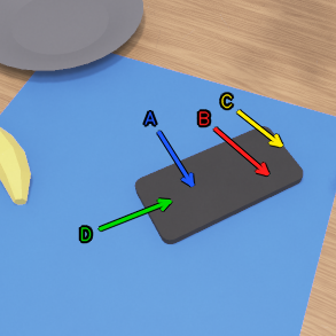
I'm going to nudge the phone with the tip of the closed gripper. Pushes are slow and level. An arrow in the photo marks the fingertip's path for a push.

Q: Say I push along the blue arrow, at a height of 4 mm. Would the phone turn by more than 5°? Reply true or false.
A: true
